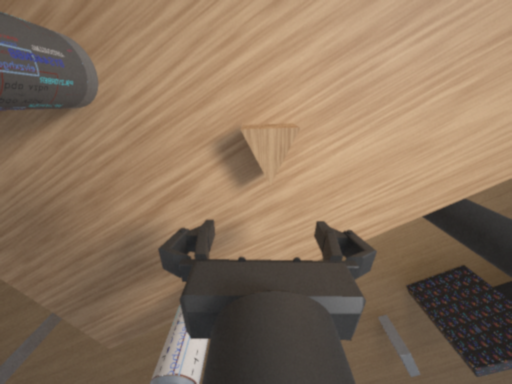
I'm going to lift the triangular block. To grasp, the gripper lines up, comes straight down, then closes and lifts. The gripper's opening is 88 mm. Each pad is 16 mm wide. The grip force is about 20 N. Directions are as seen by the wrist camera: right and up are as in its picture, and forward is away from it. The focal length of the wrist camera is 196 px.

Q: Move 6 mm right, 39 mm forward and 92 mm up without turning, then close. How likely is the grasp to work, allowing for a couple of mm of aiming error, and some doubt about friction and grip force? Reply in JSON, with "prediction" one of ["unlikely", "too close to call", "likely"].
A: {"prediction": "likely"}

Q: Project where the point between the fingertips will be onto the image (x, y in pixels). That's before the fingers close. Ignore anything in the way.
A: (269, 136)
